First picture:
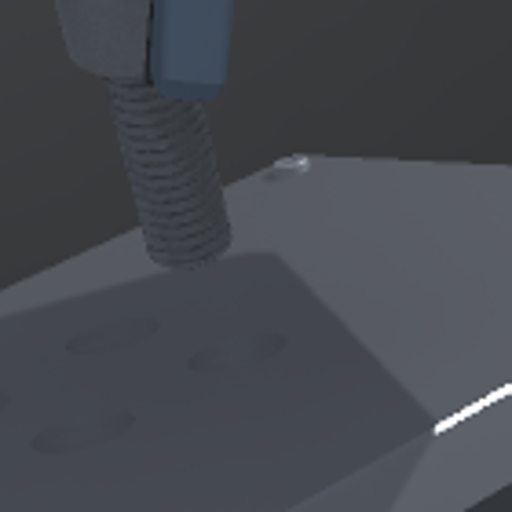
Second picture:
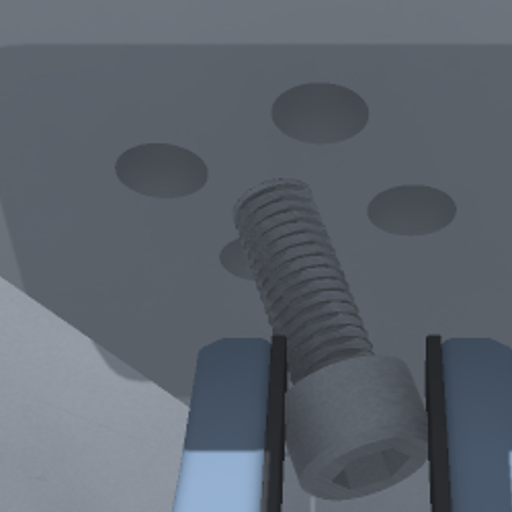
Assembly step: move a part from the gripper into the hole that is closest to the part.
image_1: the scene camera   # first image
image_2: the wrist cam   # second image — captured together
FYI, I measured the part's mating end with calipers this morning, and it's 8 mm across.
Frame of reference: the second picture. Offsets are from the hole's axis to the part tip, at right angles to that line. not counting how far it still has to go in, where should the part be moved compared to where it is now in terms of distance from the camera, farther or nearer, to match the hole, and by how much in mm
nearer, 1.4 mm

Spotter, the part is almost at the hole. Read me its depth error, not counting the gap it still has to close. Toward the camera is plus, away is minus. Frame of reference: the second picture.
-1.4 mm

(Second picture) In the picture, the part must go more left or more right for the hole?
More right

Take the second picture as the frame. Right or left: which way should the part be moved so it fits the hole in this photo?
right

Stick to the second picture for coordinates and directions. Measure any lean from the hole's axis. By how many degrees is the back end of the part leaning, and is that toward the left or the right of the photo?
19°, toward the right.

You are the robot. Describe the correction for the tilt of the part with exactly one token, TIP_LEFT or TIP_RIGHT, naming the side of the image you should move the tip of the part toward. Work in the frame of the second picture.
TIP_RIGHT

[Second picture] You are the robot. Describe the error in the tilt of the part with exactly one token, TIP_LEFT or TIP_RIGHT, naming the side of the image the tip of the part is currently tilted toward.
TIP_LEFT
